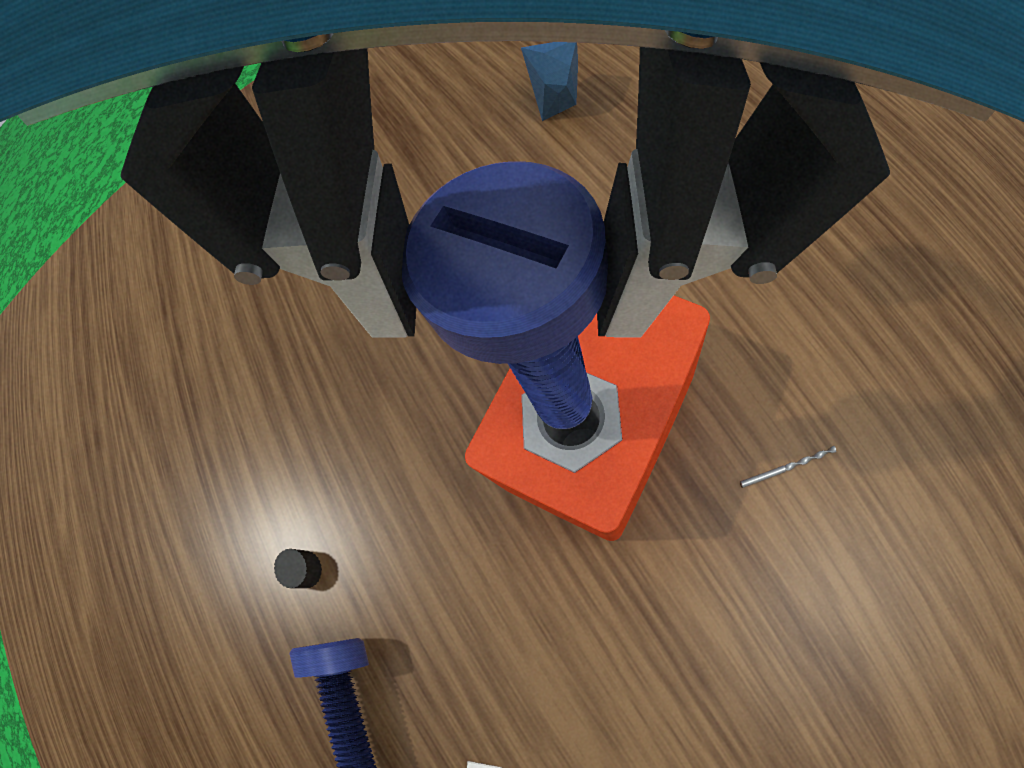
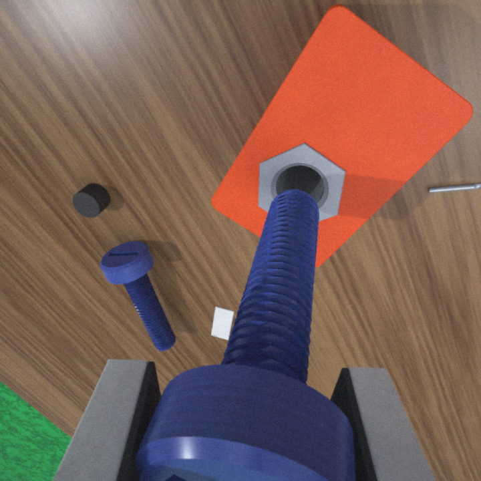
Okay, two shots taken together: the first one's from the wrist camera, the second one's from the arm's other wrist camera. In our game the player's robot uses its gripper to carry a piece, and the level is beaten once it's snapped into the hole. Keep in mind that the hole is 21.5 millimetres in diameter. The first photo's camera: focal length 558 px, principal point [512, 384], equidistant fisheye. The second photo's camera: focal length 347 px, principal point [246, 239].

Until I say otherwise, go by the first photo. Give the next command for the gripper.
It's lined up and straight, so slide it straight in.
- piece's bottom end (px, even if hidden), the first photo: [563, 402]
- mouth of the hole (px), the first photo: [570, 416]
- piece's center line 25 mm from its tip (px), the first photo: [554, 377]
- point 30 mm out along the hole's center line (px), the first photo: [561, 391]
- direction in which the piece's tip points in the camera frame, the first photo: [0.20, 0.32, 0.93]
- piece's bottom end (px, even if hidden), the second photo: [294, 210]
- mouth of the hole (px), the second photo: [299, 190]
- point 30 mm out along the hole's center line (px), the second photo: [292, 225]
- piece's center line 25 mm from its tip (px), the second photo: [287, 246]
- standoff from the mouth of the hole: 18.6 mm
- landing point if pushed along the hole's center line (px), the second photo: [298, 190]
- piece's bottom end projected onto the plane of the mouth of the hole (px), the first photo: [569, 416]
